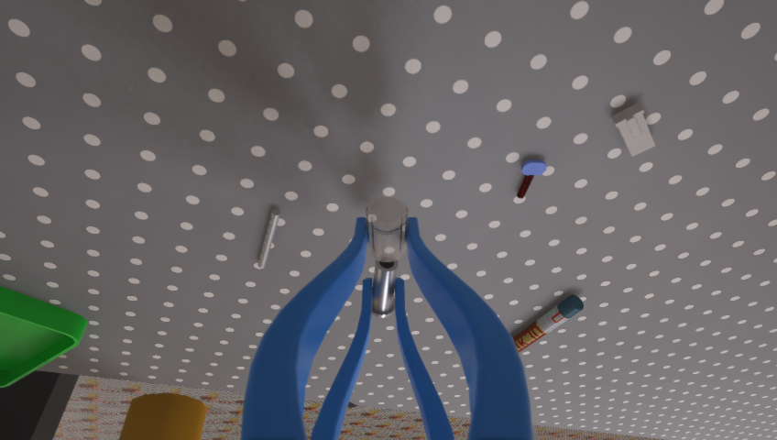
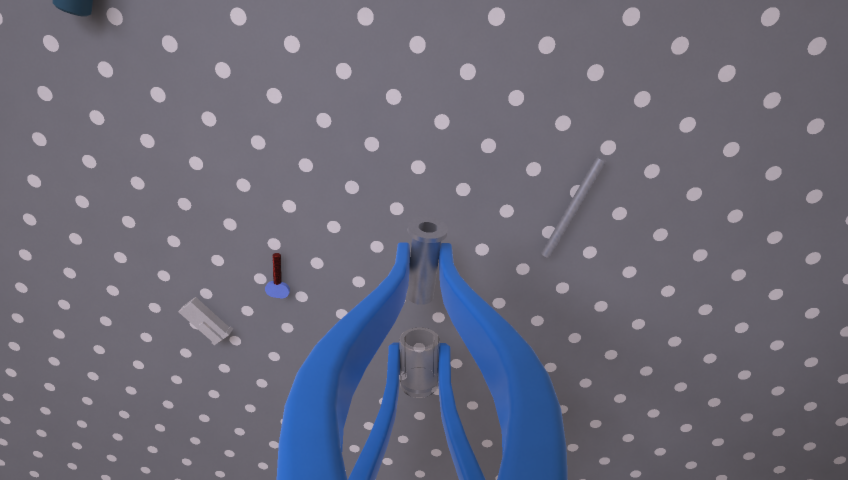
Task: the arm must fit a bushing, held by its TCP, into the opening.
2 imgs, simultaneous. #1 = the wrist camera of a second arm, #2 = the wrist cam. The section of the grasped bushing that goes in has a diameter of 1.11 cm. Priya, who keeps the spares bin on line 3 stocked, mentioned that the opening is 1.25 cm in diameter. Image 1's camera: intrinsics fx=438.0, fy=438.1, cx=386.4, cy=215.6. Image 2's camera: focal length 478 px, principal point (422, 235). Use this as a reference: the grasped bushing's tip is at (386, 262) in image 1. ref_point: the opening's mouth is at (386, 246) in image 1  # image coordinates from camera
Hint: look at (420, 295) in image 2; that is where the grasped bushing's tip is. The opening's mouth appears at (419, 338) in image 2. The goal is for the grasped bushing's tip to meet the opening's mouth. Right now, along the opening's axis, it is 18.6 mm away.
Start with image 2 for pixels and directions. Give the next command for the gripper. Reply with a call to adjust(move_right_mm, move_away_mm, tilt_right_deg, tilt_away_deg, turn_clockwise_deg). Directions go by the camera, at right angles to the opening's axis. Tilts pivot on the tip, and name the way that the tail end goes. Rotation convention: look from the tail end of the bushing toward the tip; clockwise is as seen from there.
adjust(-0.1, -3.5, -5, 10, 0)
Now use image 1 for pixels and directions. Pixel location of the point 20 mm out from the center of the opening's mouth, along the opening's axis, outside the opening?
(386, 270)
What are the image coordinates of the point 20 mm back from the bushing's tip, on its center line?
(383, 289)
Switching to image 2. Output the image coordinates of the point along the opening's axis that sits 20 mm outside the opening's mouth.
(419, 296)
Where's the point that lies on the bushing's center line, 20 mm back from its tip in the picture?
(424, 256)
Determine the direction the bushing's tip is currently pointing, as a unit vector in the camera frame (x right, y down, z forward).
[-0.09, 0.83, 0.55]
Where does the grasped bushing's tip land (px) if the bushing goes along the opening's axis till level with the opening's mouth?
(419, 333)
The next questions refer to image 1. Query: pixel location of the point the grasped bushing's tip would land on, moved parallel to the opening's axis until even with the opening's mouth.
(386, 240)
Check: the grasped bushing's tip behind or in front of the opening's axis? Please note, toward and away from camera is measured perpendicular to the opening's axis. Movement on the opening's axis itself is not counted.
behind
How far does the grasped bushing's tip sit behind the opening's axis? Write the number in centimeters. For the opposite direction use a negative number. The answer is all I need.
0.35
